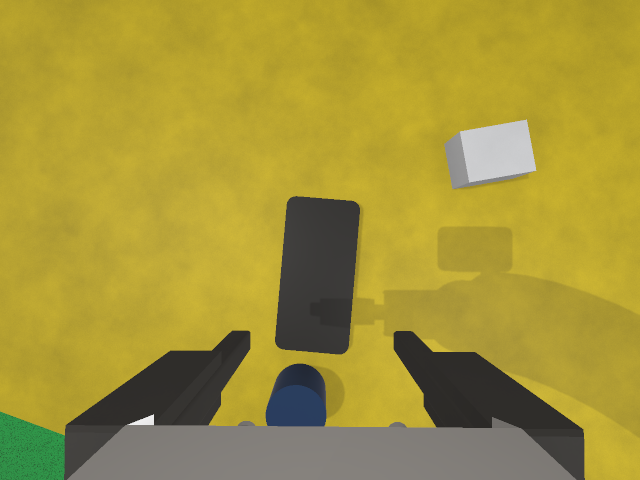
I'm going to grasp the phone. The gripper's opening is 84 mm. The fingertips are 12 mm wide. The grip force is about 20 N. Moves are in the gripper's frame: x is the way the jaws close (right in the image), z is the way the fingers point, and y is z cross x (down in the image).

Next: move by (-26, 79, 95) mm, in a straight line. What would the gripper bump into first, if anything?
The table

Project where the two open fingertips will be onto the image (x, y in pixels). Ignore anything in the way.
(254, 376) and (337, 377)

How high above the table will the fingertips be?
-9 mm

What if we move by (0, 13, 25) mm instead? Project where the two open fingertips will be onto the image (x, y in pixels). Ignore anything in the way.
(262, 342) and (381, 343)

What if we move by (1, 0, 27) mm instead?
(263, 324) and (382, 324)

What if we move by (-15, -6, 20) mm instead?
(238, 318) and (362, 319)

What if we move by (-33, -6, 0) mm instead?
(195, 330) and (337, 330)
